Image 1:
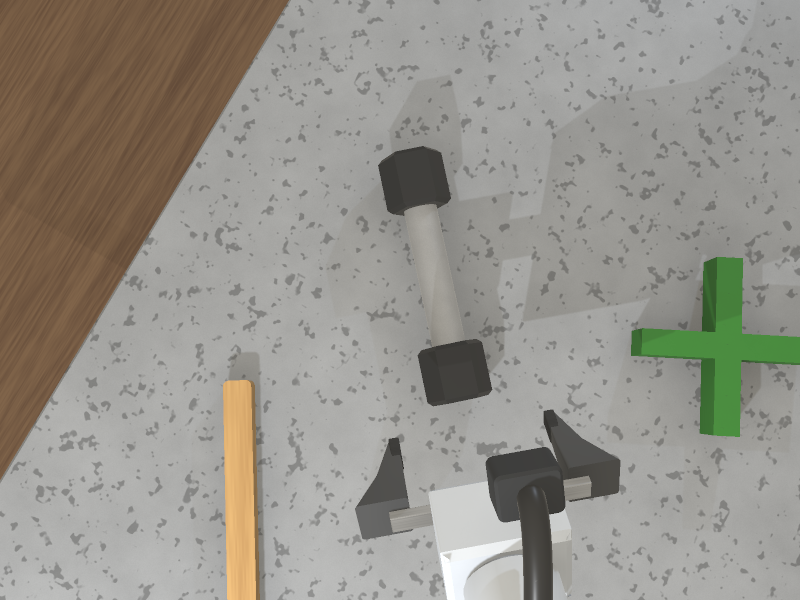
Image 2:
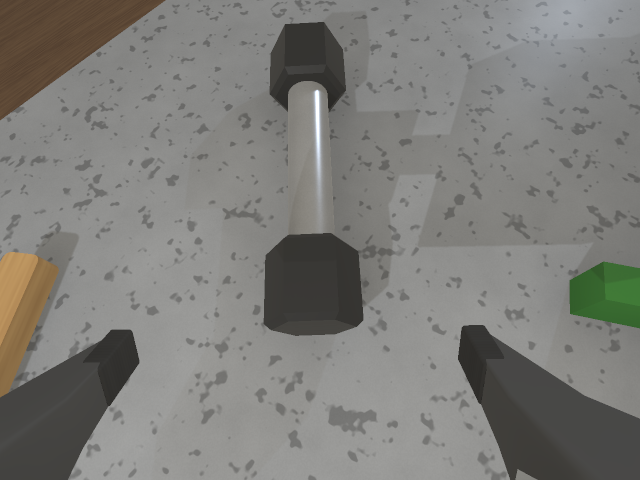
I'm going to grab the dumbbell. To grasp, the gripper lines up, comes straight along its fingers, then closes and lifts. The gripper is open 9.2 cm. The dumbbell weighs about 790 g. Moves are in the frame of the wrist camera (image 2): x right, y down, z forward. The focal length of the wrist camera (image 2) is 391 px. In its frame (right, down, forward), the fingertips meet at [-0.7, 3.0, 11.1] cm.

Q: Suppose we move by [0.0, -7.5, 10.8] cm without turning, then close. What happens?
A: It's held firmly, and lifts cleanly.

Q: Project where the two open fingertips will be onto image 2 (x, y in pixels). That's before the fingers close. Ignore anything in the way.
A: [226, 161] and [389, 157]
